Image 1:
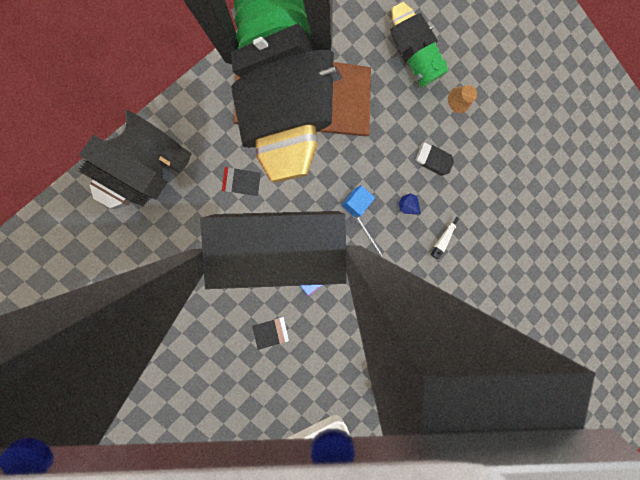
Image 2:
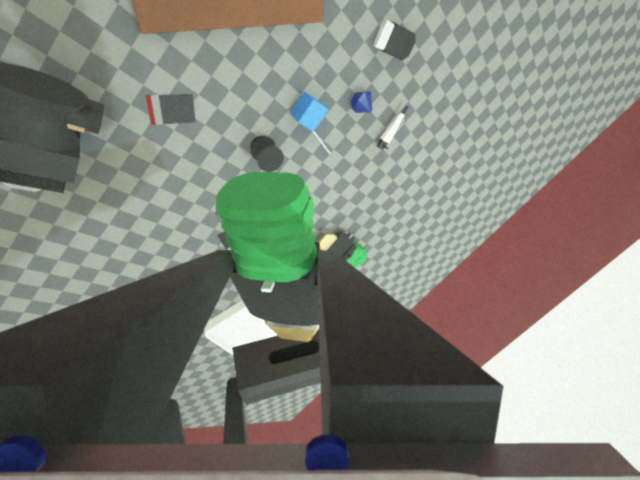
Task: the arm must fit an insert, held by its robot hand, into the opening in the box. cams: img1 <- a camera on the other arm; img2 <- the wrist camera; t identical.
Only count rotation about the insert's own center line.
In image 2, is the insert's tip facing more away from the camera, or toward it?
away
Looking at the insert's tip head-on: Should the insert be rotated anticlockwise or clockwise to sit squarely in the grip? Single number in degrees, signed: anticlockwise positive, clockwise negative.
-13
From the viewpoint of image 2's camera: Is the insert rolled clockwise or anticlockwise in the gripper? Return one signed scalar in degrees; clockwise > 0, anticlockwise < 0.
13
